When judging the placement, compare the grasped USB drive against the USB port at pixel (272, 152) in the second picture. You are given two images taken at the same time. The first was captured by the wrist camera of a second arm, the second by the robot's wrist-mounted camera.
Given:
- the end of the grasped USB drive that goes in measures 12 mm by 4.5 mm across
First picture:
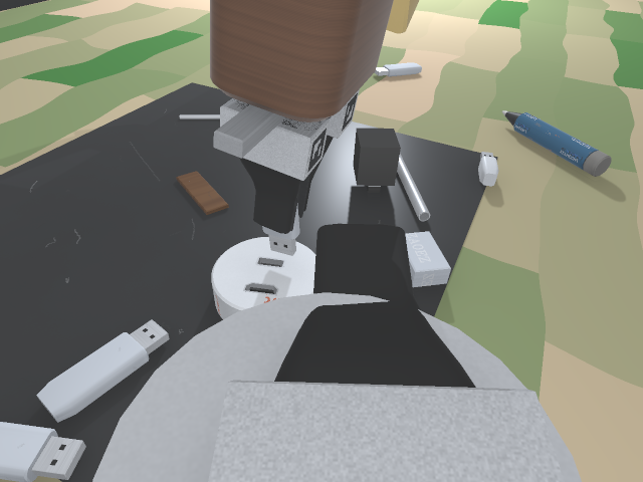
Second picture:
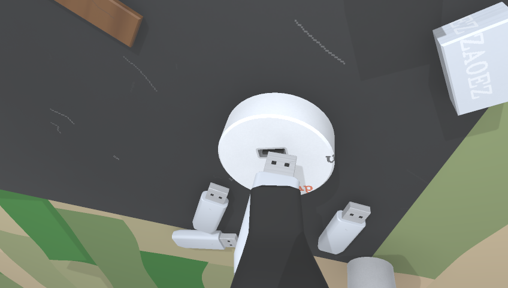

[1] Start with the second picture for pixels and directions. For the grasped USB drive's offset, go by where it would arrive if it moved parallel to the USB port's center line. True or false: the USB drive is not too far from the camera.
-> True
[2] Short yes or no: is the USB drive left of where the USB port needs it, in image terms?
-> No
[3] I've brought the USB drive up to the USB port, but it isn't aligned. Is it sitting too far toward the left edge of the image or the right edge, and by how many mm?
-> The right edge, 4.6 mm
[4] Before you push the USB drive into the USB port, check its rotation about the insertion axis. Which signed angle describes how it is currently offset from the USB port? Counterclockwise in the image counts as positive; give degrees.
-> -13°
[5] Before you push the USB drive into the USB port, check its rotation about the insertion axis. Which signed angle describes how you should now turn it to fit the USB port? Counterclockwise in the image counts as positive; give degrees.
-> +13°
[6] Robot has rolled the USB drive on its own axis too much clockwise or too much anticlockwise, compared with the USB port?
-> clockwise
